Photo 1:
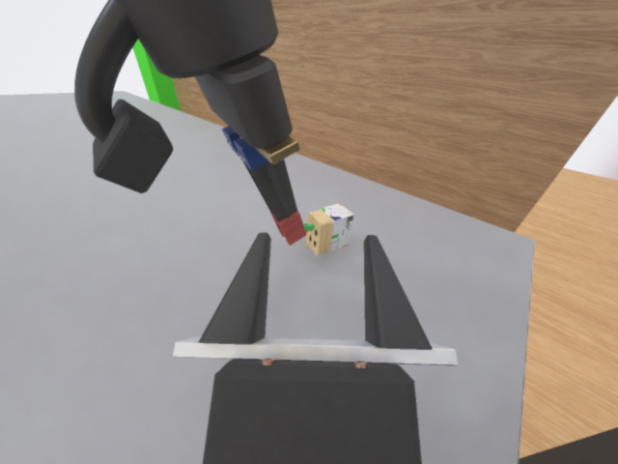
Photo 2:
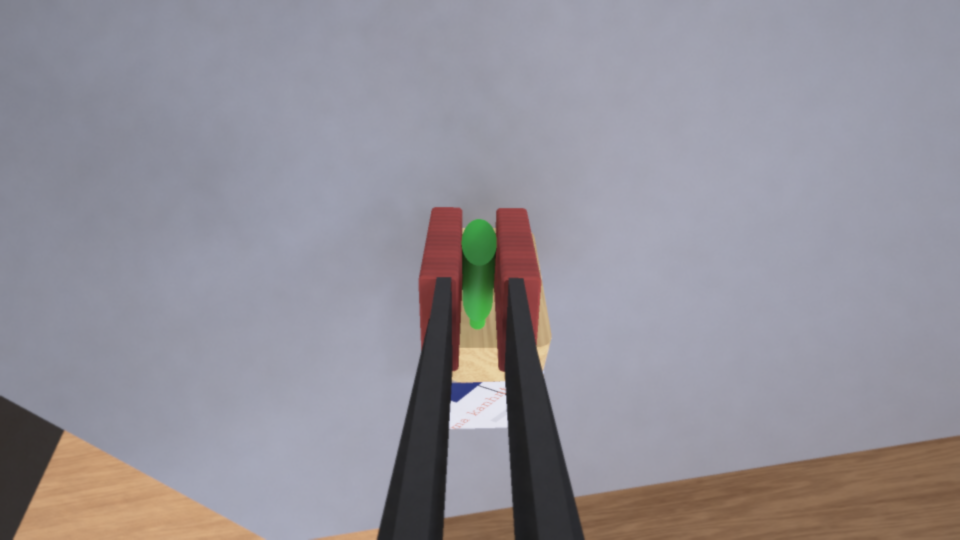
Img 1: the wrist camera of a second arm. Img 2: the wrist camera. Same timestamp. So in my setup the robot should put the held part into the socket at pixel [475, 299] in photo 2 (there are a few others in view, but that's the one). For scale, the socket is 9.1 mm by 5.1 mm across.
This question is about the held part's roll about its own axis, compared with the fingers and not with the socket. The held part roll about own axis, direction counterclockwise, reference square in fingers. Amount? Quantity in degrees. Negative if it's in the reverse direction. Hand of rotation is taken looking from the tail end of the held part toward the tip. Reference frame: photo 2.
0.0

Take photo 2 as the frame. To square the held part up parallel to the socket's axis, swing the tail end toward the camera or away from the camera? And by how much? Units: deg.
8.9 degrees away

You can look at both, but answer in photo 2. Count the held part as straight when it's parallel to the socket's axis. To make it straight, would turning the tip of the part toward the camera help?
Yes

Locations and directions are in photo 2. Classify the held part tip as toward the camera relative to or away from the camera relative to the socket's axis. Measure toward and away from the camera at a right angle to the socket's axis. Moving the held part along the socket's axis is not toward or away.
Toward

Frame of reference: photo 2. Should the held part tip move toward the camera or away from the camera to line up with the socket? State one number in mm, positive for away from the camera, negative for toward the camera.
+10.5

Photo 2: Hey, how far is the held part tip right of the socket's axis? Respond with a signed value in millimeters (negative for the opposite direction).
+1.0

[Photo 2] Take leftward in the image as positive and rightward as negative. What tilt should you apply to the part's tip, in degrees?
1.8°
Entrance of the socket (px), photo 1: [315, 232]
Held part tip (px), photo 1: [313, 226]
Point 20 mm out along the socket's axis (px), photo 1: [301, 237]
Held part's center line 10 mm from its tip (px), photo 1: [306, 228]
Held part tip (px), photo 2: [477, 317]
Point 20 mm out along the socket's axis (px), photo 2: [479, 254]
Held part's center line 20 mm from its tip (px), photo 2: [478, 279]
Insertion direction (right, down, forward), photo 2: [-0.06, 0.68, 0.73]
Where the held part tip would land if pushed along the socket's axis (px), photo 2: [476, 326]
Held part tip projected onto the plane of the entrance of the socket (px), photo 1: [316, 225]

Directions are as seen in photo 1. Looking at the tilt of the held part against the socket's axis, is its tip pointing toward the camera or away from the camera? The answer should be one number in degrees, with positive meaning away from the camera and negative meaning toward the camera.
+7.8

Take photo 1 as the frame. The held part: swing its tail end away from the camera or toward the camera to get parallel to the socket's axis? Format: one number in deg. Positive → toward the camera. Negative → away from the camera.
-7.8

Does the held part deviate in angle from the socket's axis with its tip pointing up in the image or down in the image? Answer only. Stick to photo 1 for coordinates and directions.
Down

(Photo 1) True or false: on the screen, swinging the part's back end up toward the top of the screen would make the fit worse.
True
